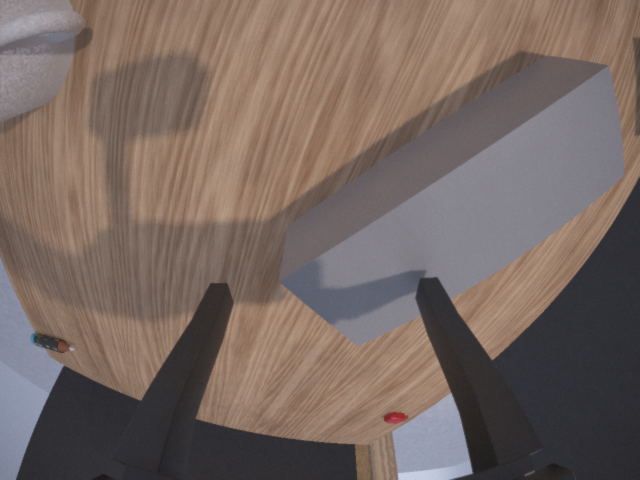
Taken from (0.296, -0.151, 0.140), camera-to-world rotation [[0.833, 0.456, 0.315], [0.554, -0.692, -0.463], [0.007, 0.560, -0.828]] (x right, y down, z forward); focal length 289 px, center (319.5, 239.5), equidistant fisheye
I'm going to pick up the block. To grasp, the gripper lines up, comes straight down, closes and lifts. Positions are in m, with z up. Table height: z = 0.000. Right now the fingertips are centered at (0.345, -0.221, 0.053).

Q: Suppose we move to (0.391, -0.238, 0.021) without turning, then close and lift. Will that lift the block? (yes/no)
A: no

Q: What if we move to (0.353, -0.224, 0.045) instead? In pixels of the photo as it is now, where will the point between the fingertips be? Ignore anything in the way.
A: (334, 291)

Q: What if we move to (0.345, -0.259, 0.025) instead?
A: (285, 298)
